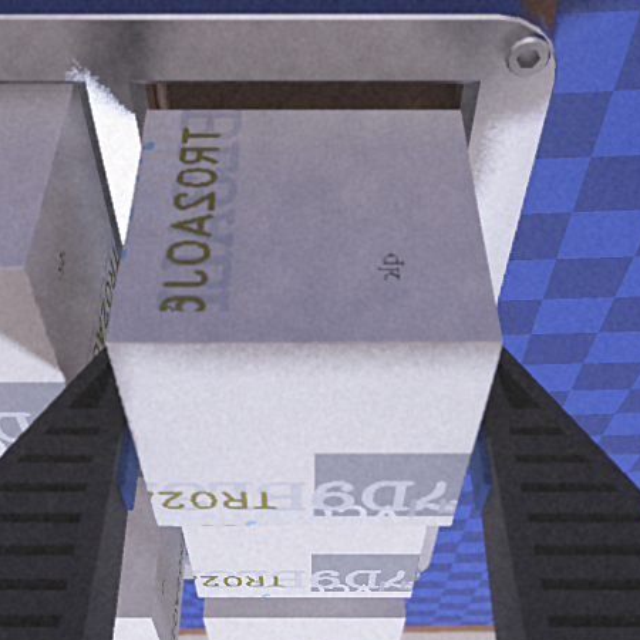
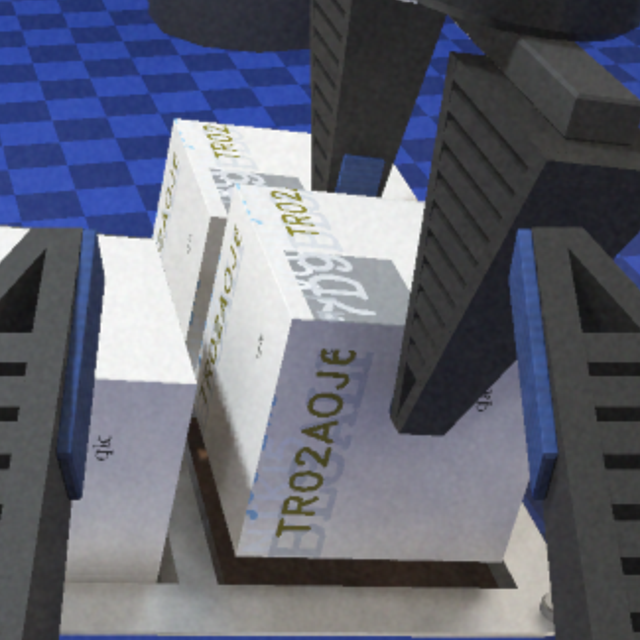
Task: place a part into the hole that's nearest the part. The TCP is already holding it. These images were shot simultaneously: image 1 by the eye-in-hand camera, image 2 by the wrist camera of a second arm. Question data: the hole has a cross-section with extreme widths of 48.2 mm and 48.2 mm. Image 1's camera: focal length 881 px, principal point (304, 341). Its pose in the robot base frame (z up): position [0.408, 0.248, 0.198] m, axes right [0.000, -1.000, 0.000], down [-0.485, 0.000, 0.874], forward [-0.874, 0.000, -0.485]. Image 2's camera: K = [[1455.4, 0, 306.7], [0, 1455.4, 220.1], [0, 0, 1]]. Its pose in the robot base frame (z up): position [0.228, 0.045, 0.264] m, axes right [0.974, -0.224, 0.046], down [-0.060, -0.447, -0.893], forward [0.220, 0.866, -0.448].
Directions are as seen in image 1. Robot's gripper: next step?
It's lined up and straight, so guide it straight in.
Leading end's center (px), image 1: (303, 223)
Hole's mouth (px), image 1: (304, 210)
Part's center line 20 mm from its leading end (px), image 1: (304, 313)
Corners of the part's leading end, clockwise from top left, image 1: (147, 109), (460, 109), (426, 312), (181, 313)
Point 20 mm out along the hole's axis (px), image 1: (304, 299)
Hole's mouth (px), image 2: (334, 489)
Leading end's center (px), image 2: (338, 475)
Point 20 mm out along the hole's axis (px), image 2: (359, 395)
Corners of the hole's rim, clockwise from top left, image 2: (182, 407), (420, 419), (503, 580), (227, 576)
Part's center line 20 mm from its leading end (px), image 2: (363, 380)
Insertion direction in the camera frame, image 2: [-0.21, 0.89, 0.41]
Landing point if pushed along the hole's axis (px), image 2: (334, 489)
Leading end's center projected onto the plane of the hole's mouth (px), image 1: (303, 210)
